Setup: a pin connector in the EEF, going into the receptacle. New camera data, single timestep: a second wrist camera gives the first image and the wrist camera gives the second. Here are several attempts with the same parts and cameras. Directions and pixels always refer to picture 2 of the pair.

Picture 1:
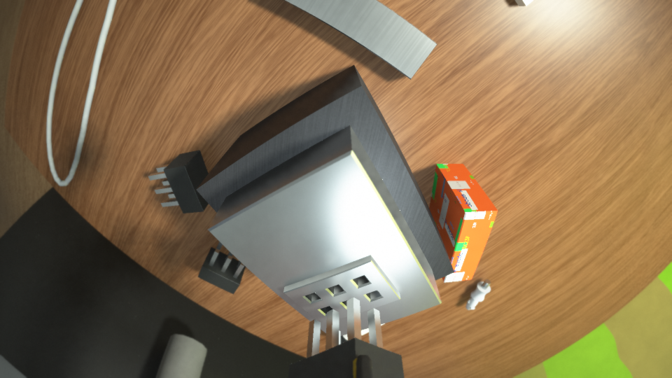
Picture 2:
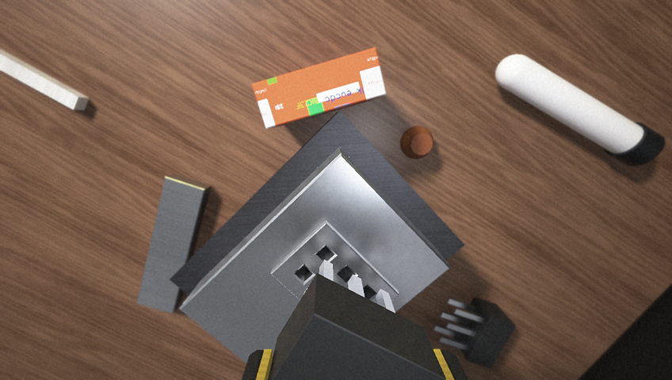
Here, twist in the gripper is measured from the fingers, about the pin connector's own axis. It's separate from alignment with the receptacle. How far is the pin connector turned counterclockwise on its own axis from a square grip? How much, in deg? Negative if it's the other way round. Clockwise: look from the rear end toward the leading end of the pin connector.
-29
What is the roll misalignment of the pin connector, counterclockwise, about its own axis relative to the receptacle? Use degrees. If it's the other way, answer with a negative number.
16
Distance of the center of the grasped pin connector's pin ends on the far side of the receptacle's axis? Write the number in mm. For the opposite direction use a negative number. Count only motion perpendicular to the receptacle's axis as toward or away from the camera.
-0.9
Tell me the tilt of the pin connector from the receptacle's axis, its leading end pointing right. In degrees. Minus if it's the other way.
0
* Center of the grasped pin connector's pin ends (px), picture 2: (346, 293)
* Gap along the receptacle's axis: 7.8 mm

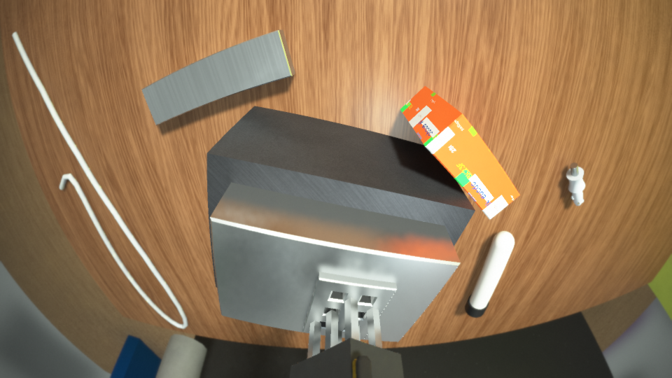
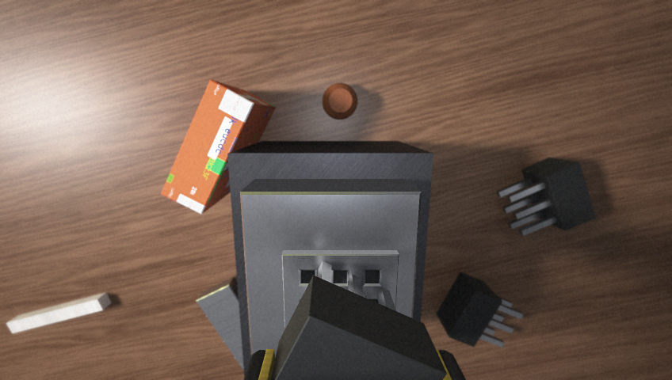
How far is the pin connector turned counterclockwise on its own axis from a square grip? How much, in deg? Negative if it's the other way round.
-26
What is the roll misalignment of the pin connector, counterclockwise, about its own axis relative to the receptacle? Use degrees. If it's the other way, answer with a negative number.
-26
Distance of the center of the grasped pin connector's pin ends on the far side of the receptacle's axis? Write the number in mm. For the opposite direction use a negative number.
0.4
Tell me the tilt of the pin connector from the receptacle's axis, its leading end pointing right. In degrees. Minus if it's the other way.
0
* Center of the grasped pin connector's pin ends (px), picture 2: (346, 293)
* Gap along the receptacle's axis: 0.1 mm

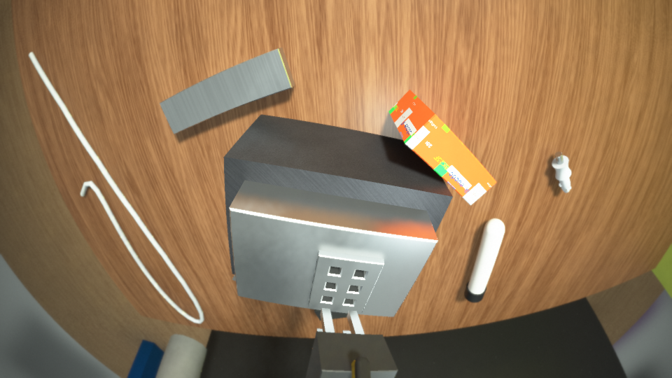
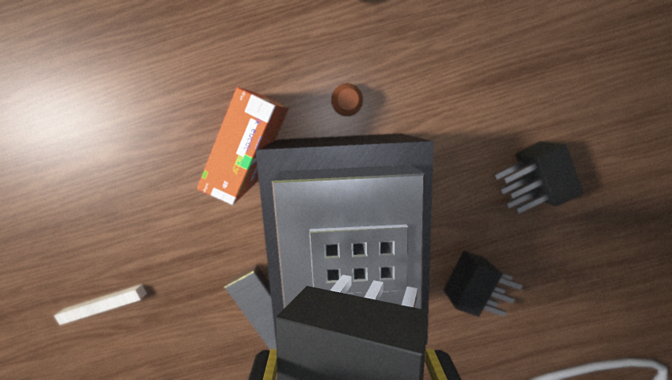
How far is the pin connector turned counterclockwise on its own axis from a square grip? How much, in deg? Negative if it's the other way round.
-1
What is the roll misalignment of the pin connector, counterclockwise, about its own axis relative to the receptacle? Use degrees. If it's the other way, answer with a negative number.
-3
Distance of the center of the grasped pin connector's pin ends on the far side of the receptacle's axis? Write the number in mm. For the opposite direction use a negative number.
4.3
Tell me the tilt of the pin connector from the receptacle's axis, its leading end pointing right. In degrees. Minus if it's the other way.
20
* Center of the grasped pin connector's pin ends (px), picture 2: (377, 301)
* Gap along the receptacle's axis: 24.0 mm

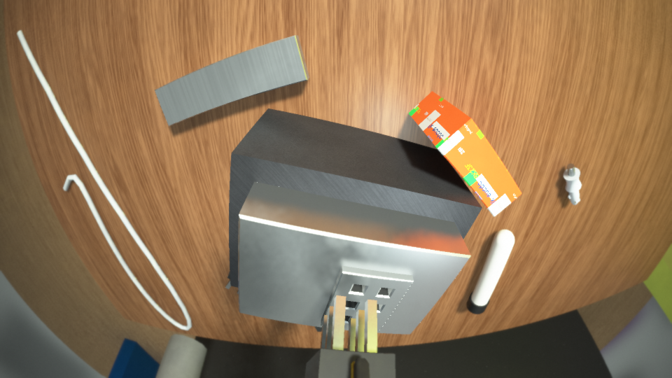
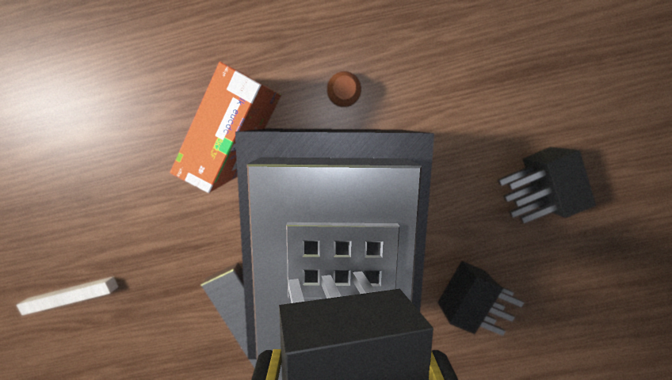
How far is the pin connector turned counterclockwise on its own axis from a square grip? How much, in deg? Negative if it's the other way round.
0
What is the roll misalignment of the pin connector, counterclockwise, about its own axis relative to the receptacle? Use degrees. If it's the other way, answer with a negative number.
0
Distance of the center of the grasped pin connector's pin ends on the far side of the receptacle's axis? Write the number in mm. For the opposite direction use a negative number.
9.2
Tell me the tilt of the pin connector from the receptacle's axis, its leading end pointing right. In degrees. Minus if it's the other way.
-14
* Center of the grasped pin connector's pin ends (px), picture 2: (326, 294)
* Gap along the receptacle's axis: 6.7 mm

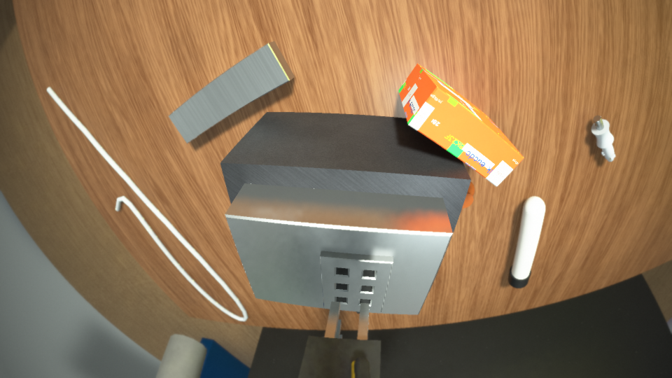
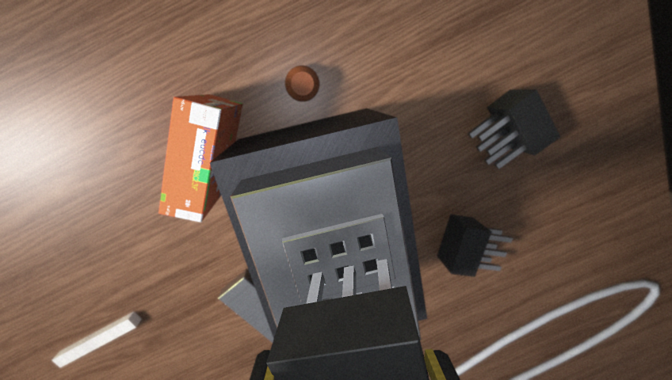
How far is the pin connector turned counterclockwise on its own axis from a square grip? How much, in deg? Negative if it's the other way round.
17
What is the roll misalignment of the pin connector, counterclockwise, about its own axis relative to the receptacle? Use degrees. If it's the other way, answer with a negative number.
4
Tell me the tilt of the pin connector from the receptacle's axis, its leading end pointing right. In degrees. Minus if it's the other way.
10
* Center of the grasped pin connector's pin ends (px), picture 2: (354, 283)
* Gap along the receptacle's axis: 16.6 mm
